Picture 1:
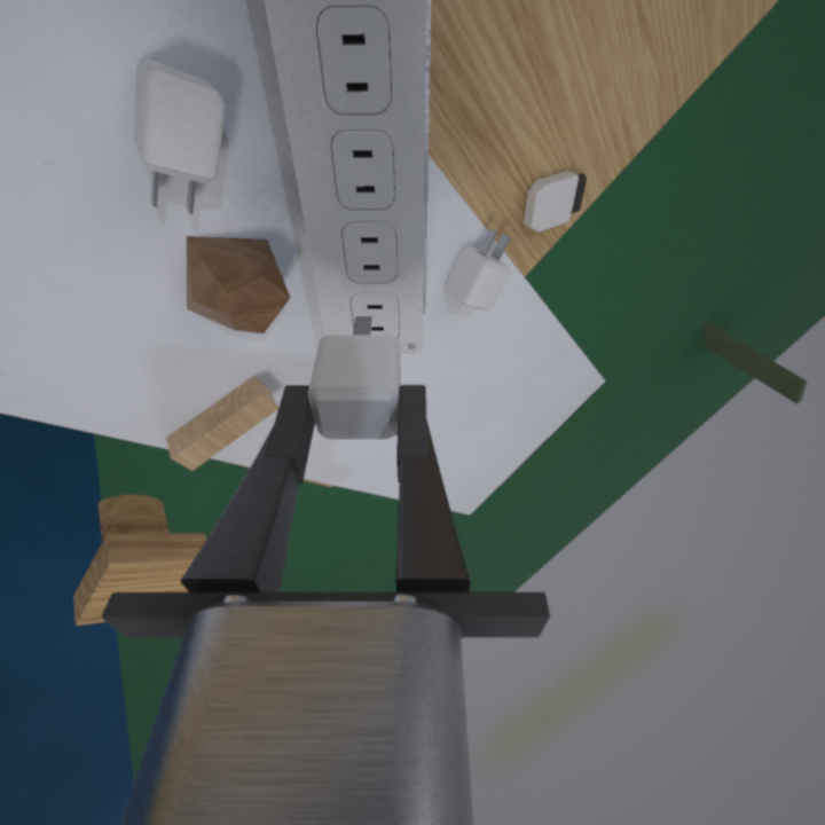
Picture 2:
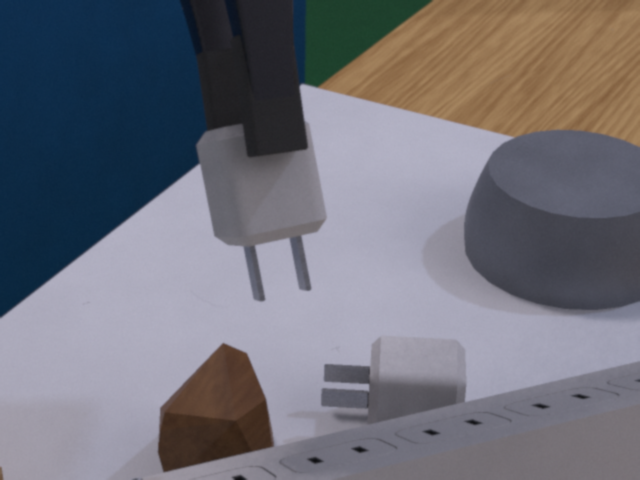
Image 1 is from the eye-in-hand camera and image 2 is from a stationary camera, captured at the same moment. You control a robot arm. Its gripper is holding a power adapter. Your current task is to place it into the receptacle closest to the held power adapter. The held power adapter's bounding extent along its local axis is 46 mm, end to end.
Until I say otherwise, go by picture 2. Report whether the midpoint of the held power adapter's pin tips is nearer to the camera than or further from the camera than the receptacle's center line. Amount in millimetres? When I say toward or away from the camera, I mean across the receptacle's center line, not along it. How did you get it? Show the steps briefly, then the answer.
Picture 2: leading end at (282, 295), receptacle at (337, 454)
Picture 1: leading end at (365, 330), receptacle at (370, 254)
Let g be the gap along the axis, d the offset away from picture 2's camera, and s the offset to the right in picture 2
s ≈ -7.5 mm
In picture 2 it looks 42.8 mm out along the axis: 0.97 g + 0.23 d = 42.8
In picture 1 it looks 1.8 mm across the axis (right is positive): -1.0 d + 0.09 s = 1.8
Solving: g = 44.7 mm, d = -2.5 mm
=> 2.5 mm nearer
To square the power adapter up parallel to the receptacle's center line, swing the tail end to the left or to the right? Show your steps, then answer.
Leading end at (282, 295)
30 mm back along its center line: (260, 182)
If it were straight, that would be at (264, 181)
The difference has a component of 3.2 px to the left
At about 3.87 px/mm, that's 3.2 / 3.87 = 0.8 mm
Its tail end leans asin(0.8 / 30) = 2° that way, so its leading end points to the right
=> right
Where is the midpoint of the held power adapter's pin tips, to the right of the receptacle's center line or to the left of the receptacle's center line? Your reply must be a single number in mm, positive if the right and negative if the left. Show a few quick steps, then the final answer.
Leading end at (282, 295), receptacle at (337, 454)
Gap along the axis ≈ 44.6 mm
Pushed straight in, it lands at (310, 461)
Its miss has a component of 28.2 px to the left
Scale that way ≈ 3.79 px/mm
Offset = 28.2 / 3.79 = 7.4 mm
=> -7.4
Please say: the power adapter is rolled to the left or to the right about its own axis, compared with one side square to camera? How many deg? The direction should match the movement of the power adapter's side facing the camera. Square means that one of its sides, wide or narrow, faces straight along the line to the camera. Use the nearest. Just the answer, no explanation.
16° right
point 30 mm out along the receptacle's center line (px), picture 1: (365, 291)
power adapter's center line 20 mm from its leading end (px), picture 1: (361, 366)
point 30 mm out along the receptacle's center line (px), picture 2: (319, 344)
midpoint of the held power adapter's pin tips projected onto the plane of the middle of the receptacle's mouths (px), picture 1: (372, 270)
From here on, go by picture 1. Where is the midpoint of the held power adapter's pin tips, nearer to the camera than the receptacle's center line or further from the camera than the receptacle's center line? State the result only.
further
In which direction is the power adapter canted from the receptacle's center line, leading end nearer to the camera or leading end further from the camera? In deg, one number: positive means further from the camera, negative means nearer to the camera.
-2
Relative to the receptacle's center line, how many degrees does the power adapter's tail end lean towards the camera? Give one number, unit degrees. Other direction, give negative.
-2
